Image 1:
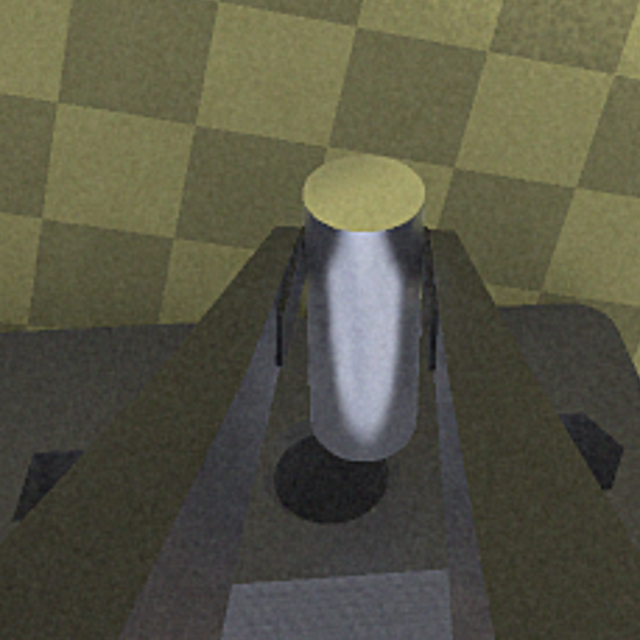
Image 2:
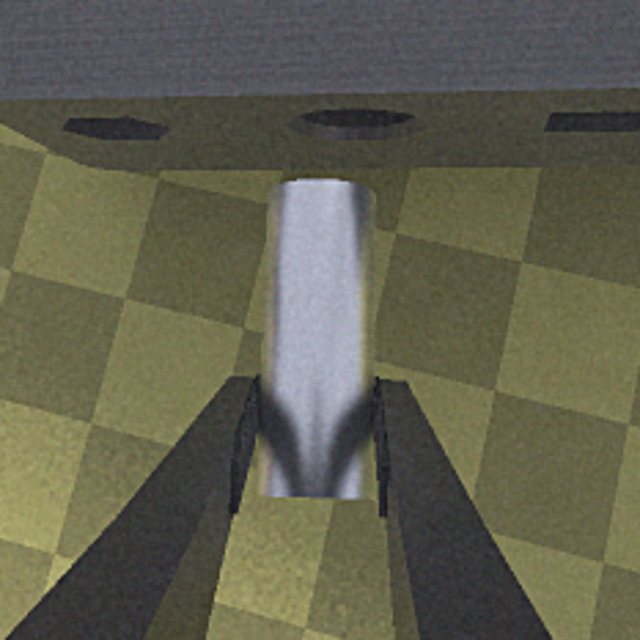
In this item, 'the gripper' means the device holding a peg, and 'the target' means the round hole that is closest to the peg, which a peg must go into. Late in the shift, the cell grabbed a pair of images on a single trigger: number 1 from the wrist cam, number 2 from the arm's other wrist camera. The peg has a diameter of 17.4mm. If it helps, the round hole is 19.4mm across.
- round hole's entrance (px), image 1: (331, 466)
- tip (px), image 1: (363, 415)
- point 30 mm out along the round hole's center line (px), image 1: (328, 320)
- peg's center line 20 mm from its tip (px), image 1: (363, 325)
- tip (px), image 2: (321, 194)
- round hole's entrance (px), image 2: (356, 125)
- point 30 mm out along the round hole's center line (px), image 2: (355, 311)
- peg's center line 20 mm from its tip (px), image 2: (318, 319)
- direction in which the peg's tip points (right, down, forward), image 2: [0.02, -0.95, 0.31]
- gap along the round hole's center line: 11.5 mm
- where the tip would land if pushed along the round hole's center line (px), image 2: (322, 124)
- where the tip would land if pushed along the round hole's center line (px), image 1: (364, 469)
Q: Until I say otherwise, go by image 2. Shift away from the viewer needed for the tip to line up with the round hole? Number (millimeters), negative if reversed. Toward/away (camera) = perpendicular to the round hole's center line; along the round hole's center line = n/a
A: 0.4
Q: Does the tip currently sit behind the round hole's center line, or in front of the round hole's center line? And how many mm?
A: 0.4 mm in front
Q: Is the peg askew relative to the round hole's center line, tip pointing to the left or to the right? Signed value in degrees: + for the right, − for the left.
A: 1
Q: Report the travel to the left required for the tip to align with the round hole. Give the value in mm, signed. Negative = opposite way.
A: -5.5
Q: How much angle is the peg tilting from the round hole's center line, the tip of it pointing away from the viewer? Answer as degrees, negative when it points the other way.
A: 7
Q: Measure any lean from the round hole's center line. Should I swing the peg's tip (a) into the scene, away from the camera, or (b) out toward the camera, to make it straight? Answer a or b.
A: b
